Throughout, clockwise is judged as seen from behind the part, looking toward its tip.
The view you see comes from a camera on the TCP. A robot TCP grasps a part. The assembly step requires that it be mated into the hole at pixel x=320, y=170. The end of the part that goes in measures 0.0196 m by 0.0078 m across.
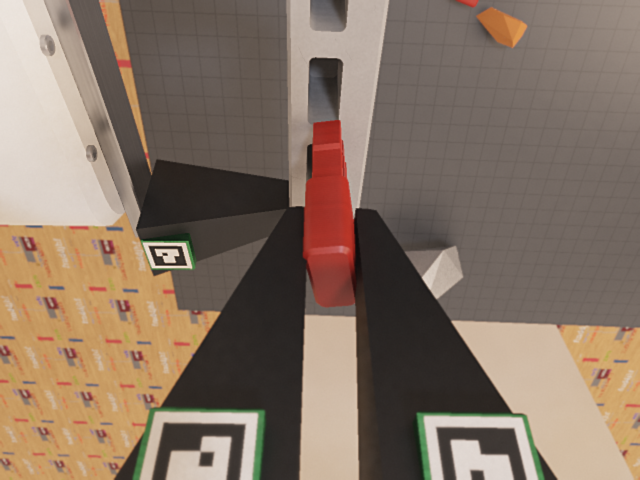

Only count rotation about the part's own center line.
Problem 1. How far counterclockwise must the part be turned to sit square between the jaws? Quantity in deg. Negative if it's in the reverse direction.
-10
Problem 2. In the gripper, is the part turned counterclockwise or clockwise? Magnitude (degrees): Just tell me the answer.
counterclockwise, 10°
